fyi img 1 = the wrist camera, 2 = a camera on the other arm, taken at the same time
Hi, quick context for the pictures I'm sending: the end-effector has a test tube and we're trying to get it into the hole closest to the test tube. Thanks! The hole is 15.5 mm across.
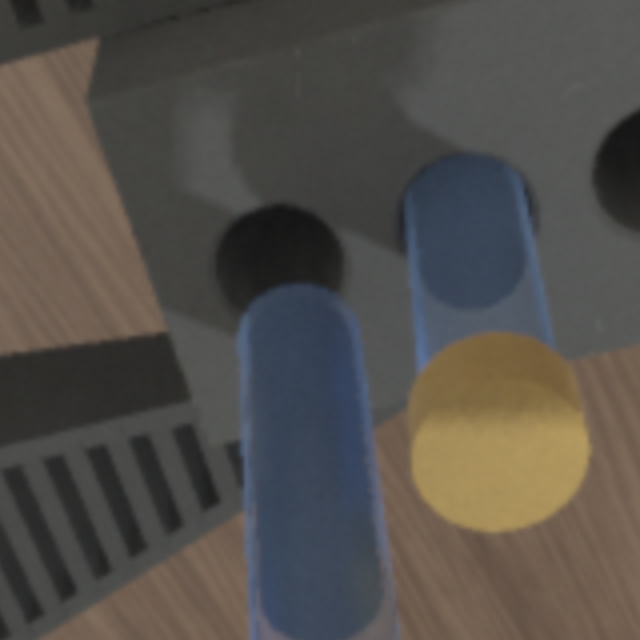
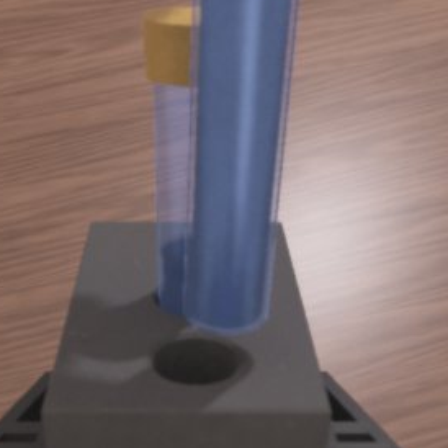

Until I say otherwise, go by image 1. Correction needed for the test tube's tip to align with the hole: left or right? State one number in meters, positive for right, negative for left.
-0.002

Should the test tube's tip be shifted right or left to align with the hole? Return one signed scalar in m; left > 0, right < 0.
0.002

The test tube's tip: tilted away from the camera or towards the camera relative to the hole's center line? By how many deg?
1° towards

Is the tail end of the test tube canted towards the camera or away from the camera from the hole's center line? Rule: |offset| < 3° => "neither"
neither

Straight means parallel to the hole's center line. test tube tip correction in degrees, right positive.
3

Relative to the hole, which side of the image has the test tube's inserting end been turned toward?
Left

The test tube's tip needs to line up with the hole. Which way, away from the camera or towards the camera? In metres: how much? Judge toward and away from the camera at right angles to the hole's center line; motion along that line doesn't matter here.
0.004 m towards

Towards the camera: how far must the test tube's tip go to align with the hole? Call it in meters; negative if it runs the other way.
0.004

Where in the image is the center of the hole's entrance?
(279, 269)

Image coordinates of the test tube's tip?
(298, 335)

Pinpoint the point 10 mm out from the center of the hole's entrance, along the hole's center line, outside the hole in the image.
(279, 310)

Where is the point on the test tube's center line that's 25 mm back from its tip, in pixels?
(309, 454)

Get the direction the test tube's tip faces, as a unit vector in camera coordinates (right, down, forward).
[-0.05, -0.70, 0.71]

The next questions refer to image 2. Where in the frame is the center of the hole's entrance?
(195, 357)

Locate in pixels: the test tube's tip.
(225, 317)

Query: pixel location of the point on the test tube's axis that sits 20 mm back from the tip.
(232, 202)

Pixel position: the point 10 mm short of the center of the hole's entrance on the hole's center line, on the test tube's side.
(196, 307)

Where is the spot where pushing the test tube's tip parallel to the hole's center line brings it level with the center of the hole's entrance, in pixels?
(223, 354)

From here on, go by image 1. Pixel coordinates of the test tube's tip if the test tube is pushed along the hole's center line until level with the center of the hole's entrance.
(299, 304)

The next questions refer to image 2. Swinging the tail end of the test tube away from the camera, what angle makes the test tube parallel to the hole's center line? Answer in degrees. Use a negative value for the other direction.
-2

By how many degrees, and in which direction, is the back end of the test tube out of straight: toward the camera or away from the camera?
2°, away from the camera
